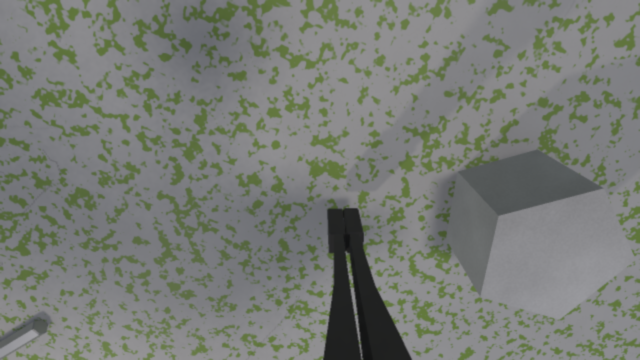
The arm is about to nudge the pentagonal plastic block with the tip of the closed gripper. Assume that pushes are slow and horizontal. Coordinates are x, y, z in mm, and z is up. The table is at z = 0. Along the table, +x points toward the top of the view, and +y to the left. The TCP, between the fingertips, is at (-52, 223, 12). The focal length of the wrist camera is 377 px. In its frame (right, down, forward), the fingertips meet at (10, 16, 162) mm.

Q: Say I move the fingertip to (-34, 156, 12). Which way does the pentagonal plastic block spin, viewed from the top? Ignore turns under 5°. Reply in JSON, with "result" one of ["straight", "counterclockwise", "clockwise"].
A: {"result": "clockwise"}

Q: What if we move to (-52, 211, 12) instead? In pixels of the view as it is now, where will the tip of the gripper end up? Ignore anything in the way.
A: (370, 217)

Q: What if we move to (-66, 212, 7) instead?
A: (365, 237)
